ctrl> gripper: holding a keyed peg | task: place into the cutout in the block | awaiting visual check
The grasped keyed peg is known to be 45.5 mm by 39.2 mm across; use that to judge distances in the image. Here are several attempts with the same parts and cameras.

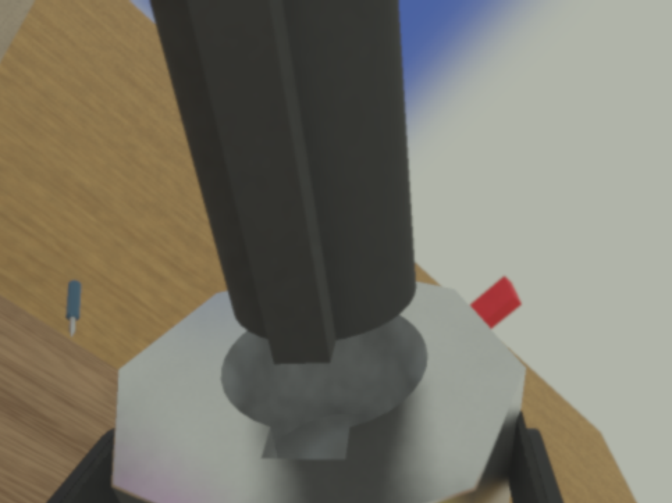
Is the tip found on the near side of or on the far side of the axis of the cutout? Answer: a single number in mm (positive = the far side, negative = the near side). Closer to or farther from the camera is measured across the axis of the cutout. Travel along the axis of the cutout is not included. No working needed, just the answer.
8
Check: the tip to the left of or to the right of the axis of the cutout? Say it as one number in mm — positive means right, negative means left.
2
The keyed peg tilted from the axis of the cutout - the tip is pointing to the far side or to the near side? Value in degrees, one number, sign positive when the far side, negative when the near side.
-3.3
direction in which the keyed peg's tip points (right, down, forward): [0.09, 0.84, 0.54]

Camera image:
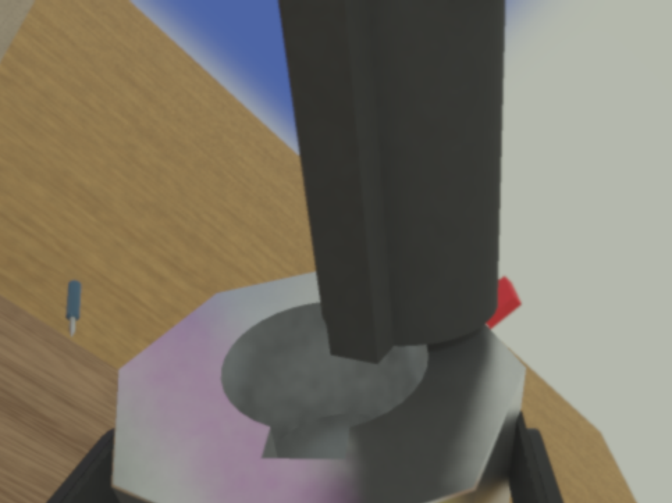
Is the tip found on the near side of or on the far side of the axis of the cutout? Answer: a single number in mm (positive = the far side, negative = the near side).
10
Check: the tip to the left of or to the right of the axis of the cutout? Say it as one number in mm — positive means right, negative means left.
19
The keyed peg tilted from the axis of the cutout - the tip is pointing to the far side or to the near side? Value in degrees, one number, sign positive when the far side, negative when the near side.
-7.5
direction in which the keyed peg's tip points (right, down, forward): [0.08, 0.88, 0.47]

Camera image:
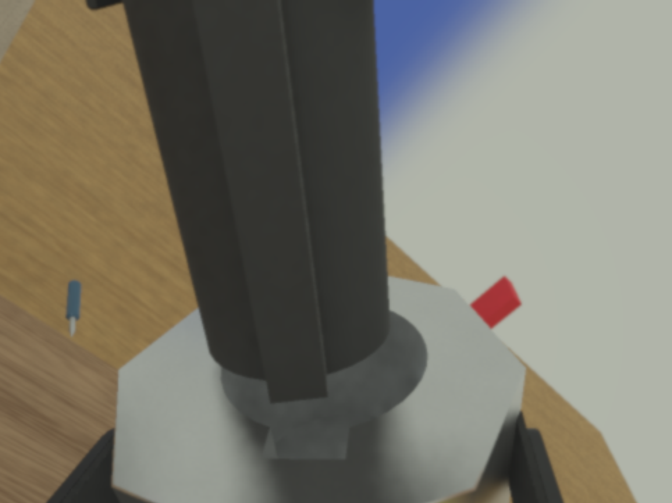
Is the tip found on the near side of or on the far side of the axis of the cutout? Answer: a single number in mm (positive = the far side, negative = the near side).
6
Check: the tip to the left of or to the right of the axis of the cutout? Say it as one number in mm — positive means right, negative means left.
-4
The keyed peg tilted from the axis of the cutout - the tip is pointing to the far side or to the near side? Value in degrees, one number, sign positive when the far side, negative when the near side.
-5.2
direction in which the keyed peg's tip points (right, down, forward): [0.05, 0.86, 0.51]

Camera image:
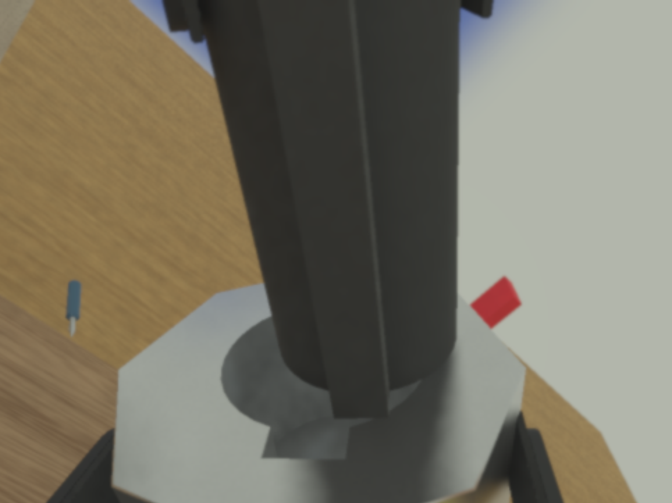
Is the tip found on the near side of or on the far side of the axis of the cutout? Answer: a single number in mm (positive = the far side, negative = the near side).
6
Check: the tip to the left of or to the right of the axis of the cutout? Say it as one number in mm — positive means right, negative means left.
10
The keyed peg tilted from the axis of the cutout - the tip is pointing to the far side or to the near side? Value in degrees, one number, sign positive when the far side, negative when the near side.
1.5
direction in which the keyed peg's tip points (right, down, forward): [0.08, 0.79, 0.61]
